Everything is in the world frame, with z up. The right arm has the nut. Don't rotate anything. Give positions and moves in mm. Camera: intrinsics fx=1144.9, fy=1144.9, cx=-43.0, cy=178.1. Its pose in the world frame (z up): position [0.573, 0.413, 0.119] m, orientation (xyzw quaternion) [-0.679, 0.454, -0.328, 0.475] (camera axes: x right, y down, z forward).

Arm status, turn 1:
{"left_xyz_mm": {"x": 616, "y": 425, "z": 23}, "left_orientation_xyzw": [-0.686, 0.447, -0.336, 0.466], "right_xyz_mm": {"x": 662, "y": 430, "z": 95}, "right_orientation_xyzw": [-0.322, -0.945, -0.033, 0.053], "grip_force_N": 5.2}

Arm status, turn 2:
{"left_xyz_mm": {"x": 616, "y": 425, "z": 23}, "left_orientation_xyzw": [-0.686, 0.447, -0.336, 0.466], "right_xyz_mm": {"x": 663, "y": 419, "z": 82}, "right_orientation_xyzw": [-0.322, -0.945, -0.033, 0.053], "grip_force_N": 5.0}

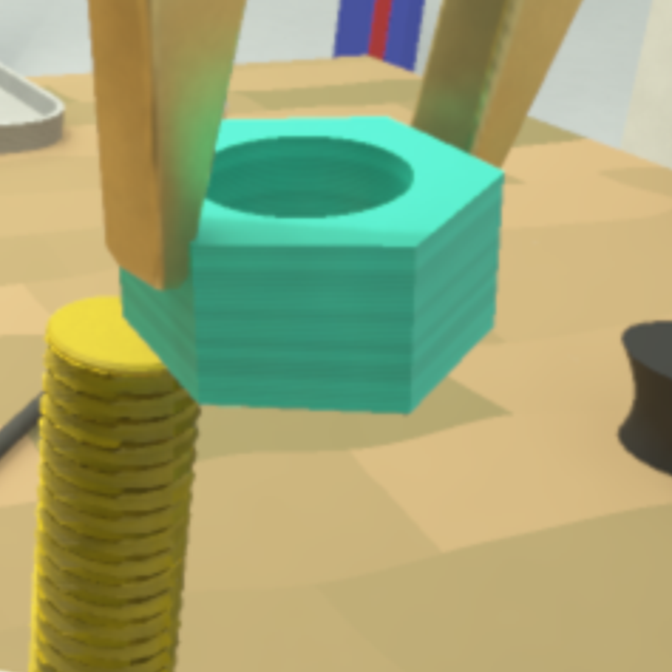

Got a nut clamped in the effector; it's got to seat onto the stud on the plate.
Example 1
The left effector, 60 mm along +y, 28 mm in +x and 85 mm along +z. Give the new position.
{"x": 644, "y": 485, "z": 108}
